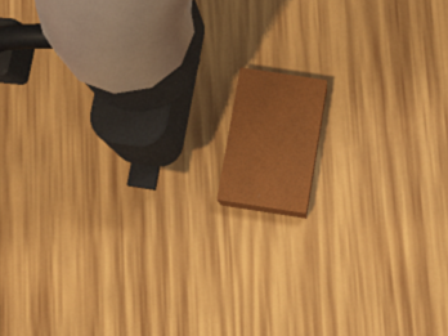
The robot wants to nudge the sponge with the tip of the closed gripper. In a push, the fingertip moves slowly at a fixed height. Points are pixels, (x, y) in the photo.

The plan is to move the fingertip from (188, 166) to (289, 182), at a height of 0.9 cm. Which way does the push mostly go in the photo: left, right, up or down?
right

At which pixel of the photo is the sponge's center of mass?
(273, 143)

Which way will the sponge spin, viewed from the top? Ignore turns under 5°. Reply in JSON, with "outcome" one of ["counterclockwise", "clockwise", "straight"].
{"outcome": "counterclockwise"}
